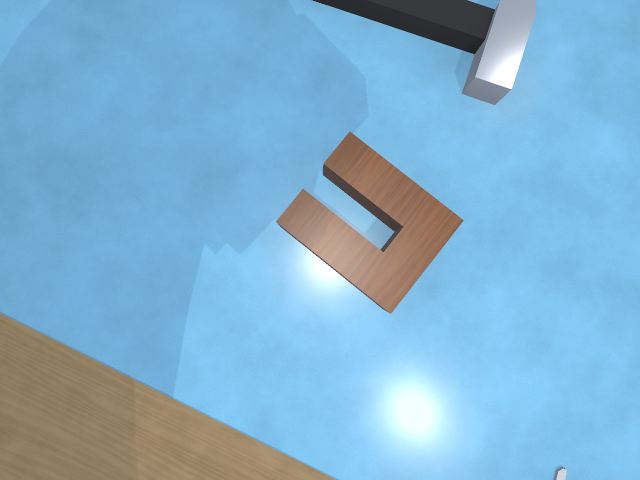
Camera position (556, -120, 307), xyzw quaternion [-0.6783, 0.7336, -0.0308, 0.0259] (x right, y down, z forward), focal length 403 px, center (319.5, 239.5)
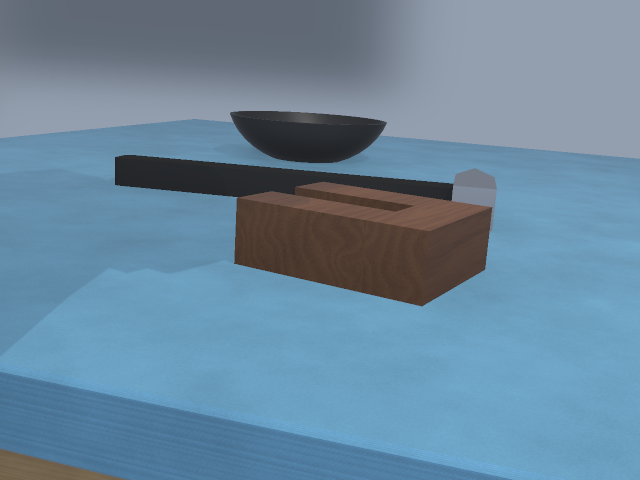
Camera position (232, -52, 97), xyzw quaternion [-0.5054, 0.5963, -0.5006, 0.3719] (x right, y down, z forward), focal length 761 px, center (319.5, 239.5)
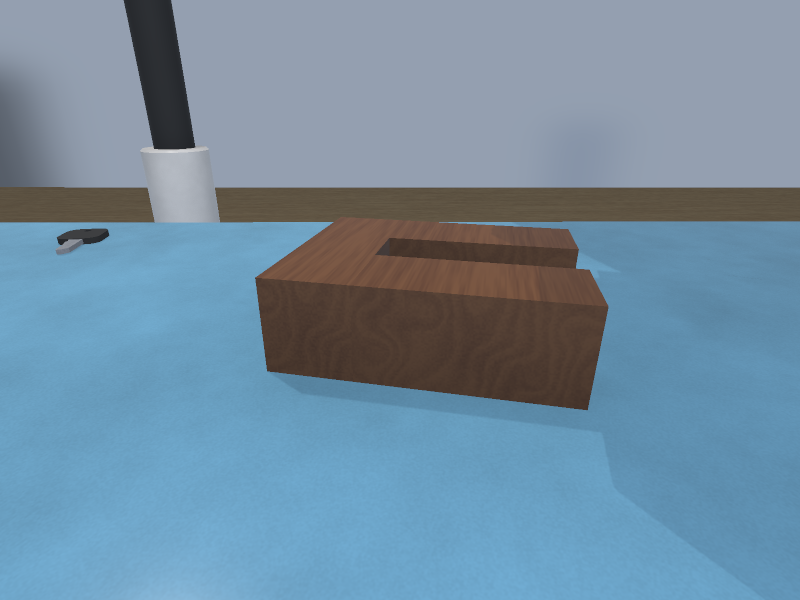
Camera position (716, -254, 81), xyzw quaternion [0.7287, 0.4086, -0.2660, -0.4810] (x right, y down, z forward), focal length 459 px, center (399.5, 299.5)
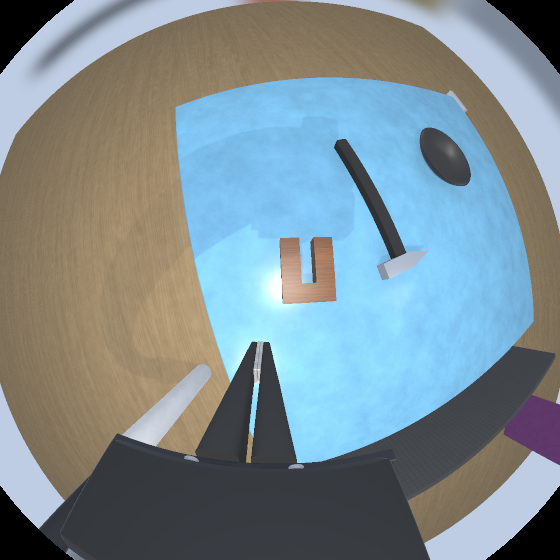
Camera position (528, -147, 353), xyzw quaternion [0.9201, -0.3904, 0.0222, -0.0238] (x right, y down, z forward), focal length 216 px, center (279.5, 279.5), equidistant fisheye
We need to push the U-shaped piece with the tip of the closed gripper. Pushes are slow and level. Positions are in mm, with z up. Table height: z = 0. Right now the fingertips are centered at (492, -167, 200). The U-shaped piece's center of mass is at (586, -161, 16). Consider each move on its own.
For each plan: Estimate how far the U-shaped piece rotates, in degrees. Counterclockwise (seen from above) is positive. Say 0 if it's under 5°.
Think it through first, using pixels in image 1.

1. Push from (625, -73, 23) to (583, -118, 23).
Center of mass: (370, 226)
Path: (244, 181) to (312, 234)
Looking along the push, its line passes 32 mm right of the center of mass.
Pushing on the right turns it counterclockwise.
Answer: 14

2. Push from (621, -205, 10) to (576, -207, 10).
Center of mass: (370, 226)
Path: (423, 177) to (433, 236)
Looking along the push, its line passes 46 mm left of the center of mass.
Pushing on the left turns it clockwise.
Answer: -22

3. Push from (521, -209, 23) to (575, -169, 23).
Center of mass: (370, 226)
Path: (449, 312) to (384, 240)
Looking along the push, its line passes 1 mm left of the center of mass.
That leaves almost no lever to turn it.
Answer: 0

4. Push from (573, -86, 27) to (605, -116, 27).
Center of mass: (370, 226)
Path: (267, 251) to (307, 203)
Looking along the push, its line passes 46 mm left of the center of mass.
Pushing on the left turns it clockwise.
Answer: -20

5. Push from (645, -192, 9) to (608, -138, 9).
Center of mass: (370, 226)
Path: (403, 147) to (335, 200)
Looking along the push, its line passes 32 mm right of the center of mass.
Pushing on the right turns it counterclockwise.
Answer: 30

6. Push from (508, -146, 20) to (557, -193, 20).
Center of mass: (370, 226)
Path: (360, 338) to (420, 262)
Looking along the push, its line passes 43 mm right of the center of mass.
Pushing on the right turns it counterclockwise.
Answer: 32
